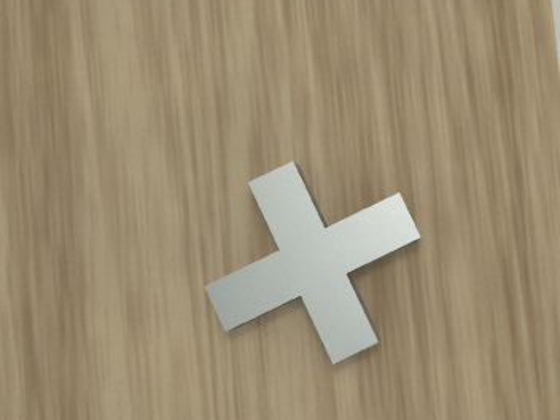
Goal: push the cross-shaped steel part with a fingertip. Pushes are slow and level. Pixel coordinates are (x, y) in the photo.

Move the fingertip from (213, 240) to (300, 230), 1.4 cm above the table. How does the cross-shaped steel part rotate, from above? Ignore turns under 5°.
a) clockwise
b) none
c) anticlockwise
a
